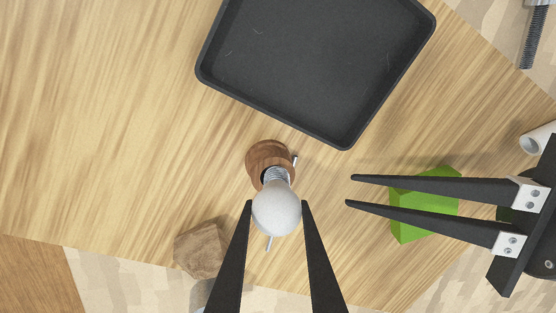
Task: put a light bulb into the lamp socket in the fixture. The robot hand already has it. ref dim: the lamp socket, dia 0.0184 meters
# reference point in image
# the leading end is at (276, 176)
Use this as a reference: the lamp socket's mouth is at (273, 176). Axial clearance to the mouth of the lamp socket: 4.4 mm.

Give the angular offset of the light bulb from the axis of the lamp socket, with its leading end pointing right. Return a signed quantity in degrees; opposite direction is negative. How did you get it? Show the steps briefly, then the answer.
Leading end at (276, 176)
30 mm back along its center line: (276, 204)
If it were straight, that would be at (287, 204)
The difference has a component of 10.1 px left
At about 1.77 px/mm, that's 10.1 / 1.77 = 5.7 mm
Its tail end leans asin(5.7 / 30) = 11° that way, so its leading end points right
So: 11

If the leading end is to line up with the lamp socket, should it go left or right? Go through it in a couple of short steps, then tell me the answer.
Leading end at (276, 176), lamp socket at (273, 176)
Gap along the axis ≈ 4.4 mm
Pushed straight in, it lands at (275, 172)
Its miss has a component of 3.2 px right
Scale that way ≈ 1.49 px/mm
Offset = 3.2 / 1.49 = 2.1 mm
So: left

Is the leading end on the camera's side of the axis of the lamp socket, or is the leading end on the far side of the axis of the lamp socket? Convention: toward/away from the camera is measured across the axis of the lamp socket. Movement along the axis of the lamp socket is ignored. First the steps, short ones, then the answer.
Leading end at (276, 176), lamp socket at (273, 176)
Gap along the axis ≈ 4.4 mm
Pushed straight in, it lands at (275, 172)
Its miss has a component of 3.1 px towards the camera
Scale that way ≈ 1.24 px/mm
Offset = 3.1 / 1.24 = 2.5 mm
So: camera's side

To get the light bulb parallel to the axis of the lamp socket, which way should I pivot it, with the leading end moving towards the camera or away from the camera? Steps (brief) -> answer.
Leading end at (276, 176)
30 mm back along its center line: (276, 204)
If it were straight, that would be at (287, 204)
The difference has a component of 2.4 px towards the camera
At about 1.38 px/mm, that's 2.4 / 1.38 = 1.7 mm
Its tail end leans asin(1.7 / 30) = 3° that way, so its leading end points away from the camera
So: towards

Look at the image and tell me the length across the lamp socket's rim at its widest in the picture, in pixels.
27

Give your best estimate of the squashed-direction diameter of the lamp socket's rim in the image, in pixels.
23

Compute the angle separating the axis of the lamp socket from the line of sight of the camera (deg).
34

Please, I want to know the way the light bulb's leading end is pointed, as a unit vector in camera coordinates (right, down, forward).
[0.00, -0.48, 0.88]

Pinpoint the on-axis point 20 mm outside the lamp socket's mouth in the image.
(279, 194)

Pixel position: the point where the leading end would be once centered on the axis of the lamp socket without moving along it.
(274, 180)
